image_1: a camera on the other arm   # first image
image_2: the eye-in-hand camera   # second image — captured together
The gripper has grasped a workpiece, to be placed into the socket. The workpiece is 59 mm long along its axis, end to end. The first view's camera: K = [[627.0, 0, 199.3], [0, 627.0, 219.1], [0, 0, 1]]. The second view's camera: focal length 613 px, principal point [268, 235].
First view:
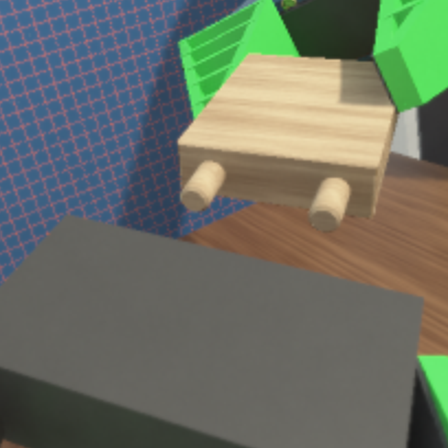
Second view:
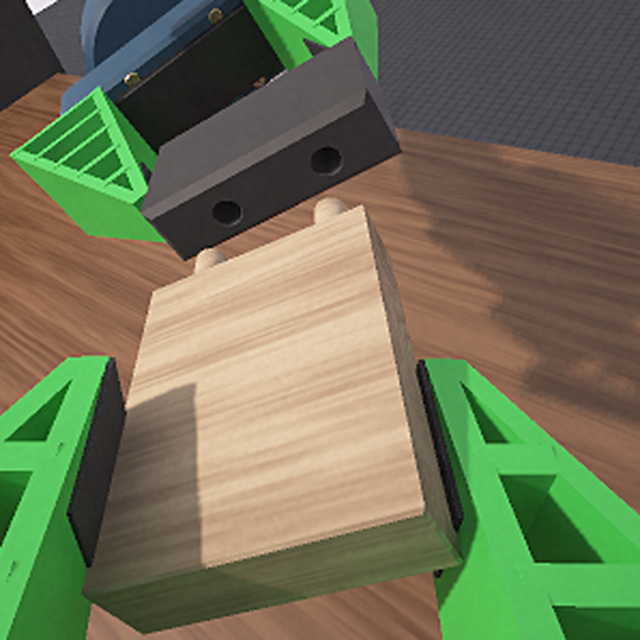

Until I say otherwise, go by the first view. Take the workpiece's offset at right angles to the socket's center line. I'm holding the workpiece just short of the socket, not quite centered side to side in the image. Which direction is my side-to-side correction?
Rightward.
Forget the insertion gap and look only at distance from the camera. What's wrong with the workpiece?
Too close to the camera.
